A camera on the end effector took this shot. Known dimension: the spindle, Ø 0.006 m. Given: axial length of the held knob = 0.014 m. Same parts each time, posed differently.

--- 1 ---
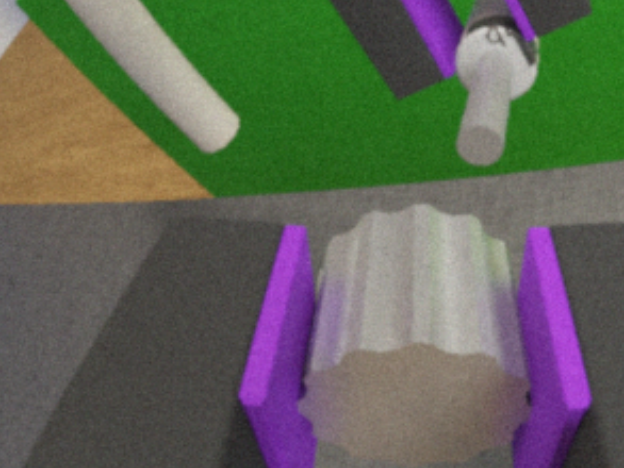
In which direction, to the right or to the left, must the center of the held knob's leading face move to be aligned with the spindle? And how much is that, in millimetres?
3.0 mm right
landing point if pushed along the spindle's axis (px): [460, 124]

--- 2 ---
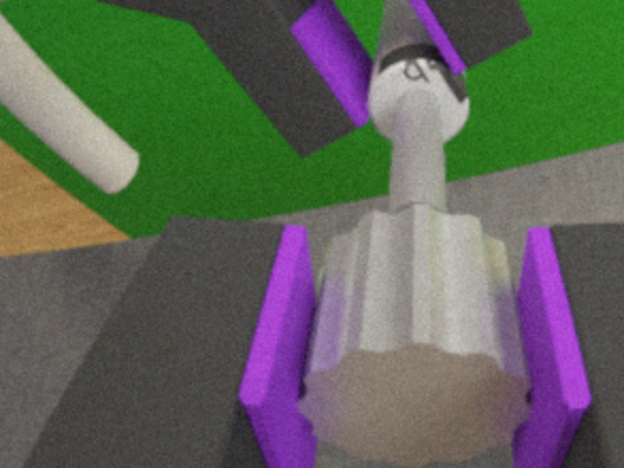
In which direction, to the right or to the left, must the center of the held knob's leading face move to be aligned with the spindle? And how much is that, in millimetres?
0.0 mm
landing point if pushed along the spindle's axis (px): [417, 225]

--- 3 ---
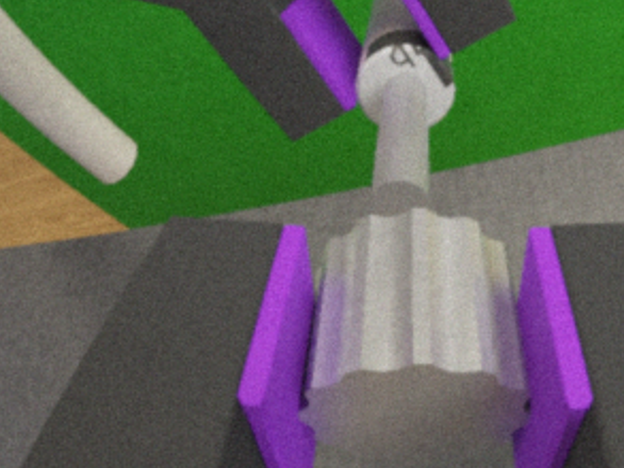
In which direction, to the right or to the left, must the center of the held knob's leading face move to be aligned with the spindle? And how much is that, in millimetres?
1.6 mm left
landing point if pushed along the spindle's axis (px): [415, 204]

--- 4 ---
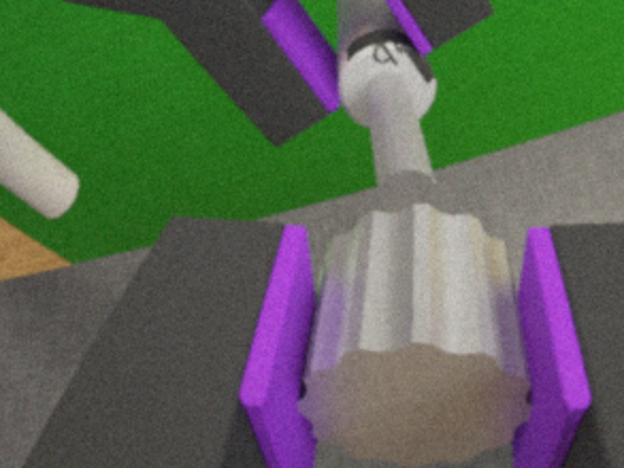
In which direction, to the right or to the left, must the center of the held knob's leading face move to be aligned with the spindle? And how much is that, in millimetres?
0.7 mm right
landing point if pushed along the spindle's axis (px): [402, 203]

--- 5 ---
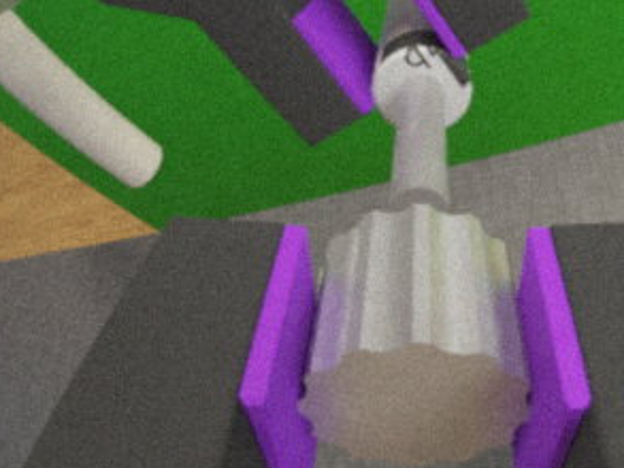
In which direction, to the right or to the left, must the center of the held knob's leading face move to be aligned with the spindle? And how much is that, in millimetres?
0.0 mm
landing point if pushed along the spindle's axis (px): [418, 210]

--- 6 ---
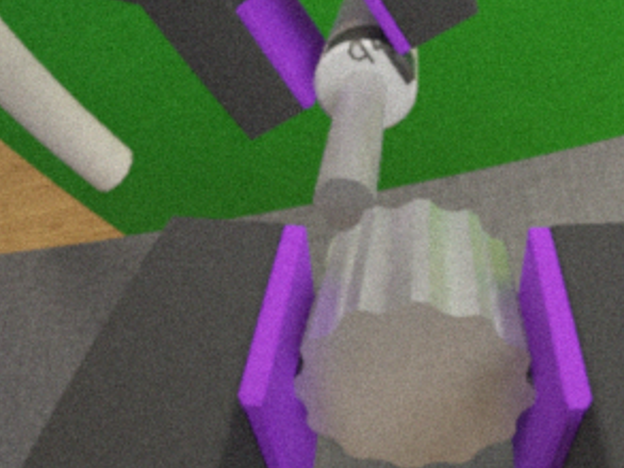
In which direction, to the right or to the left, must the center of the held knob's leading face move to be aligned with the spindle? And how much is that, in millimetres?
7.5 mm left
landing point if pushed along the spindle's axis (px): [417, 230]
